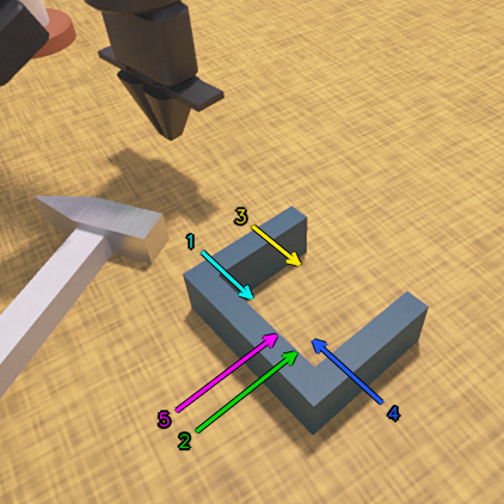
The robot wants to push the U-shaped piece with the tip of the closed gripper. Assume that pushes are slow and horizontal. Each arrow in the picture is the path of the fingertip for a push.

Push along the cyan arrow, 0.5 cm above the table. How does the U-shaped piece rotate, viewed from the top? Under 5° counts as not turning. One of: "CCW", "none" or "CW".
none
